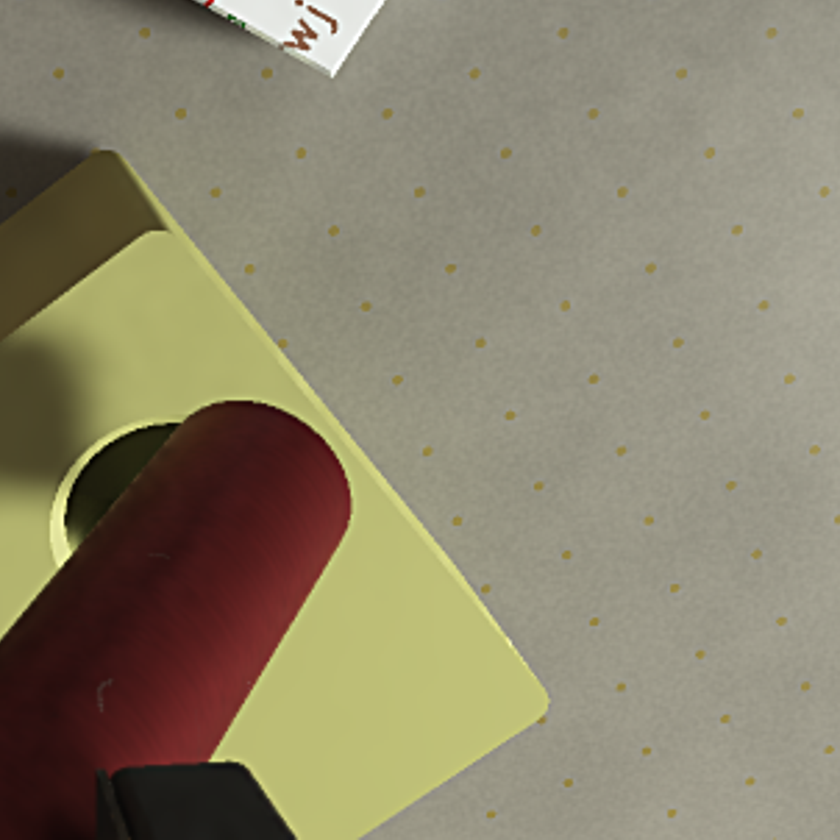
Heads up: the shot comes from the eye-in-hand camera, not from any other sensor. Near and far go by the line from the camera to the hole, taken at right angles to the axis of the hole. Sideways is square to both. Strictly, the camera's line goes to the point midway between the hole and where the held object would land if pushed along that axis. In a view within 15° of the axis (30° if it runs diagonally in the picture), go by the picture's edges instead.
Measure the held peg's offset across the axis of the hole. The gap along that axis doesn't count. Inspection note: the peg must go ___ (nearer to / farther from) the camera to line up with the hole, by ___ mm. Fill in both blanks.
Farther from, 5.3 mm

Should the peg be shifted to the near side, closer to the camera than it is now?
No

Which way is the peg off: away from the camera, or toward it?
toward

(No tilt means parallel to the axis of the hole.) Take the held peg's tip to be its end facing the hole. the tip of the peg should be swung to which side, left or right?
left

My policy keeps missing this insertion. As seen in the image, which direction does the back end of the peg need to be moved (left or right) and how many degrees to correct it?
Right, 30.3 degrees

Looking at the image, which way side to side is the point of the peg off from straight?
Right

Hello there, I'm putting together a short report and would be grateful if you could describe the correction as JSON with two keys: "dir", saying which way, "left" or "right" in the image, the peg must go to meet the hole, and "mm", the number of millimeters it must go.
{"dir": "left", "mm": 9.6}
